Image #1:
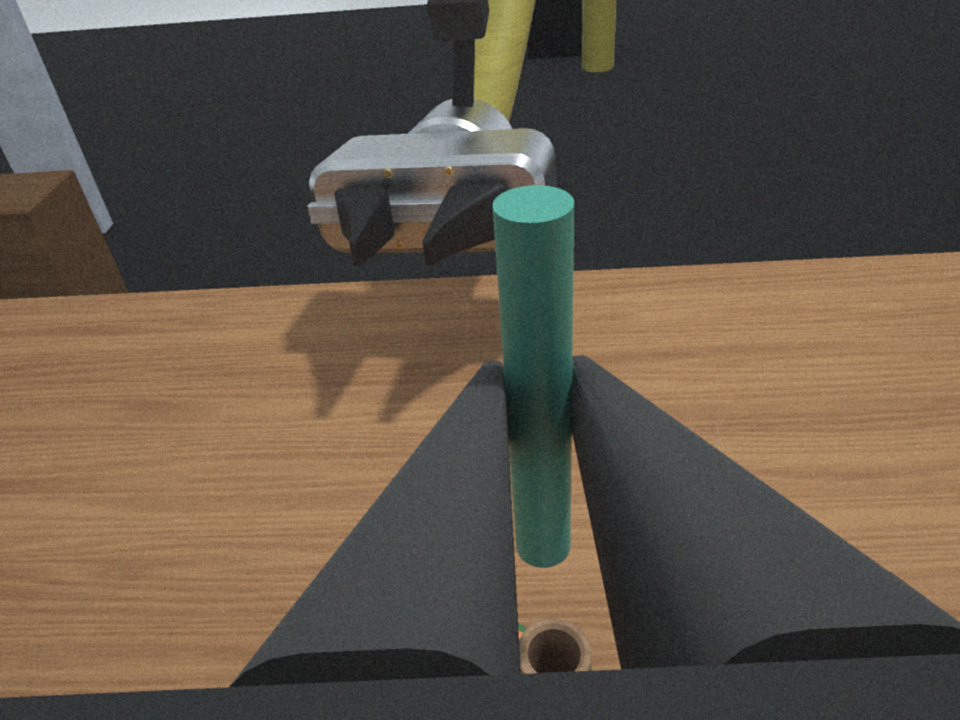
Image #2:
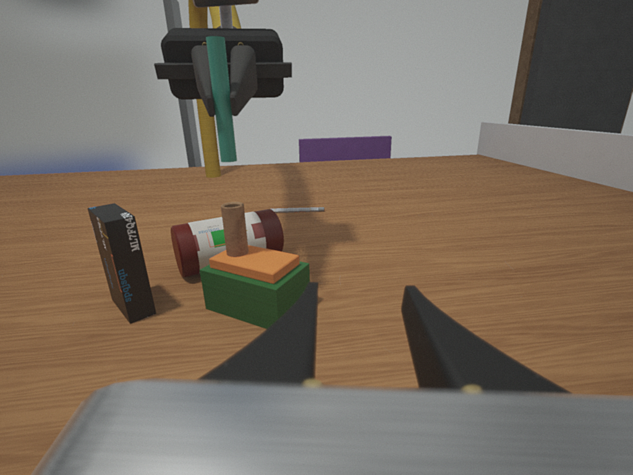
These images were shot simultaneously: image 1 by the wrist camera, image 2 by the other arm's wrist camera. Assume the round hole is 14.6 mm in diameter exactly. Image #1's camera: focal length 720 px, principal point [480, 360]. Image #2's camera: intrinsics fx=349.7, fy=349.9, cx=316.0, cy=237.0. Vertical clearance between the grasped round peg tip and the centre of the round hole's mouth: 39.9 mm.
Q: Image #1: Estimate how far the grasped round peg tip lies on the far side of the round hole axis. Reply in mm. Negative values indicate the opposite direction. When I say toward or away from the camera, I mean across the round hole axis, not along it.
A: 5.5

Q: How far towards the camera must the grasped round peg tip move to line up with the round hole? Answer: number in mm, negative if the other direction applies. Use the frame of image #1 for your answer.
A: 5.5

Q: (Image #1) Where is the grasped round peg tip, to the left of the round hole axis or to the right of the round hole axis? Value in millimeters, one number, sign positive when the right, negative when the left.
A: -2.2

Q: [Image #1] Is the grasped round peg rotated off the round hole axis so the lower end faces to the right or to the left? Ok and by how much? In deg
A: 0.0 deg
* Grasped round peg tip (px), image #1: [543, 544]
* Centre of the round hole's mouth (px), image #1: [554, 651]
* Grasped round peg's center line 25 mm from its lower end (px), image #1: [541, 475]
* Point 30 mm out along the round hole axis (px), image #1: [553, 587]
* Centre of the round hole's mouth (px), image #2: [232, 204]
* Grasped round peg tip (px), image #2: [229, 161]
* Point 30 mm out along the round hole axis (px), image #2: [228, 171]
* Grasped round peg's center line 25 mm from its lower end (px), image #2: [225, 130]
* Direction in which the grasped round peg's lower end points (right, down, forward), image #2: [0.02, 0.93, 0.36]
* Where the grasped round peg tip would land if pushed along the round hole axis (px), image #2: [234, 206]
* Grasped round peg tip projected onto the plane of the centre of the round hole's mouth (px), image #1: [545, 632]

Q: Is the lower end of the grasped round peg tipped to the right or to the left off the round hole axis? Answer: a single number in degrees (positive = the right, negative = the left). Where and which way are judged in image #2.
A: 0.0
